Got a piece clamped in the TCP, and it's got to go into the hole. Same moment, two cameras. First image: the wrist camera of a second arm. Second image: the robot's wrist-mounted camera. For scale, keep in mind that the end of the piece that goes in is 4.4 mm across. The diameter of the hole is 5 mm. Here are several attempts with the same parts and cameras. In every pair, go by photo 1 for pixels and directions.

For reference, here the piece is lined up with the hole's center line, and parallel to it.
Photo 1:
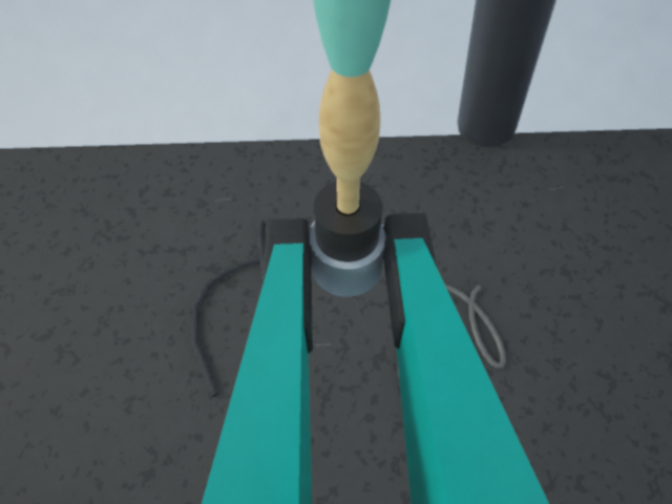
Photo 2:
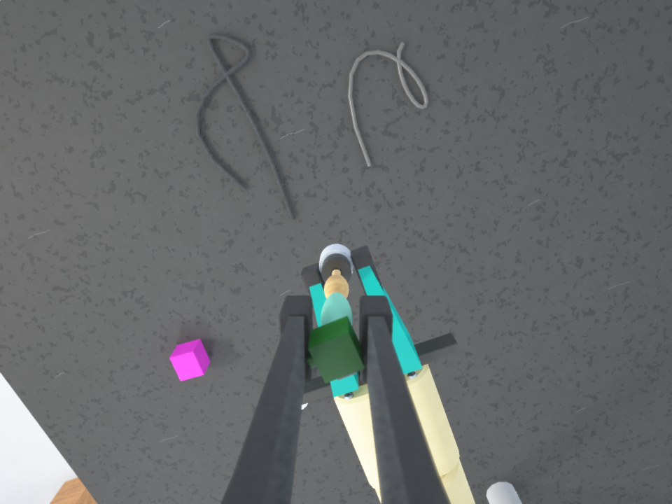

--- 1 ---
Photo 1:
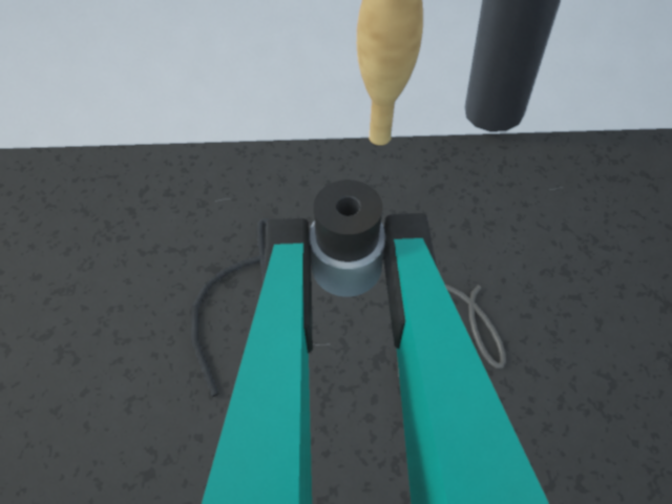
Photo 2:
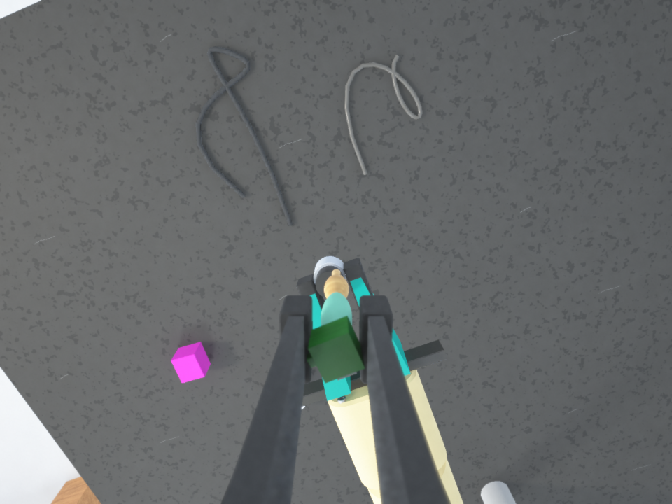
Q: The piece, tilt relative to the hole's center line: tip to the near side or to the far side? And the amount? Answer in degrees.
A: 0°
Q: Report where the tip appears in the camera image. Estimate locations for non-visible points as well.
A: [380, 137]
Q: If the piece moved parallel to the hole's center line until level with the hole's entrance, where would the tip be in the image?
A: [376, 175]
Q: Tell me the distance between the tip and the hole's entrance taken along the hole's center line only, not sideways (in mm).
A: 11 mm

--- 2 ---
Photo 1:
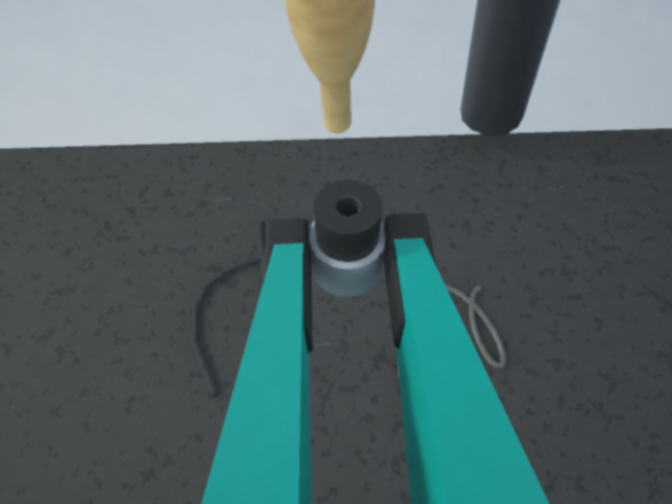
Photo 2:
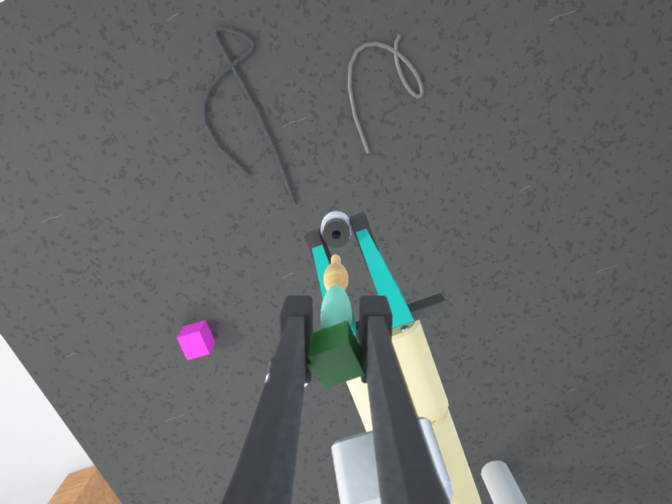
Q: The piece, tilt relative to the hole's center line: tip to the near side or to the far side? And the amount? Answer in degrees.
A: far side, 7°
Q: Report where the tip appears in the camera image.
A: [337, 123]
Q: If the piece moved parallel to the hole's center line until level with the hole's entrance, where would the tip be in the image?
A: [338, 226]
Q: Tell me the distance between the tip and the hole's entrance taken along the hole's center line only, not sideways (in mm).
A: 27 mm

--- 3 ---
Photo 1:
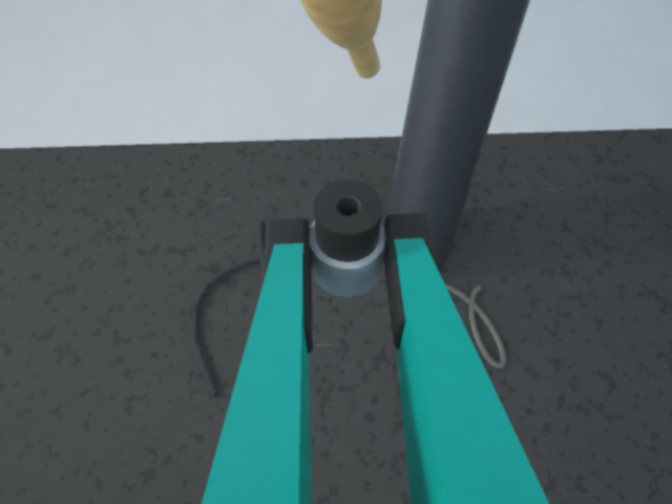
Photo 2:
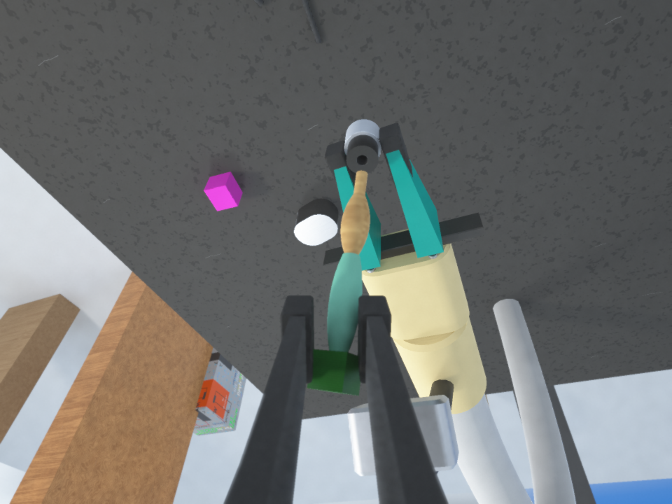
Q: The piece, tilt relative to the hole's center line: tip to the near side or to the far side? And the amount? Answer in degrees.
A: far side, 27°
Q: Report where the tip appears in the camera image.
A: [368, 67]
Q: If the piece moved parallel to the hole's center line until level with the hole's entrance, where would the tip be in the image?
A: [362, 174]
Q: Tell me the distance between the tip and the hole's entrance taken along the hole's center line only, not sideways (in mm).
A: 27 mm

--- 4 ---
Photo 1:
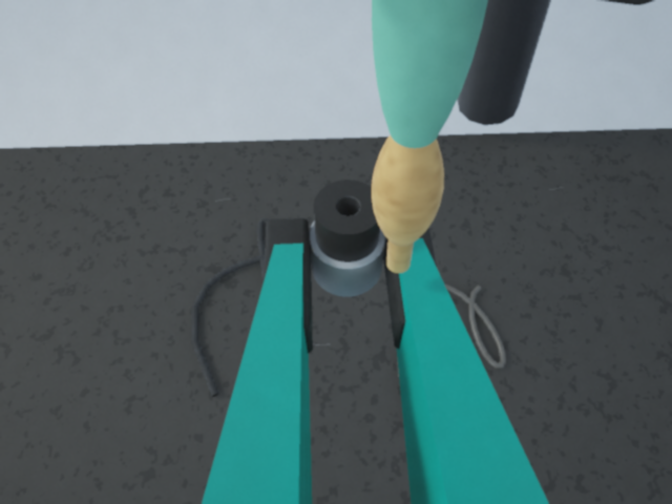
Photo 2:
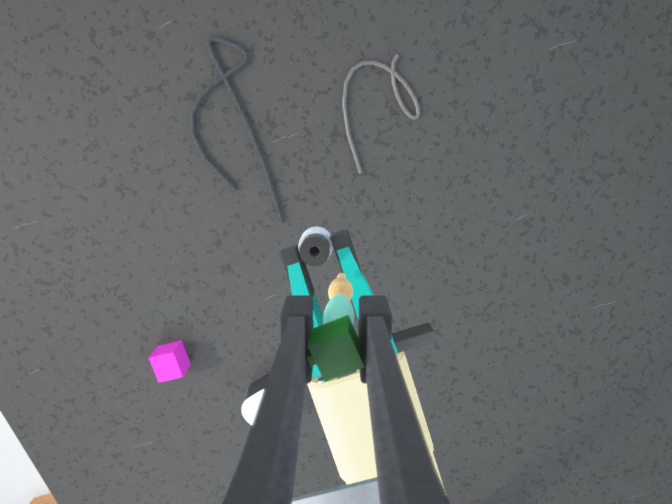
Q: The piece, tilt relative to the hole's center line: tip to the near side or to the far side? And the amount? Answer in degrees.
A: far side, 1°
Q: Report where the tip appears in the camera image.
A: [398, 263]
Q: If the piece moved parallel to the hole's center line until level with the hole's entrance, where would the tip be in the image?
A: [397, 267]
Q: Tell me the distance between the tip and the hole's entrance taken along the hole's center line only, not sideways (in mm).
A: 2 mm
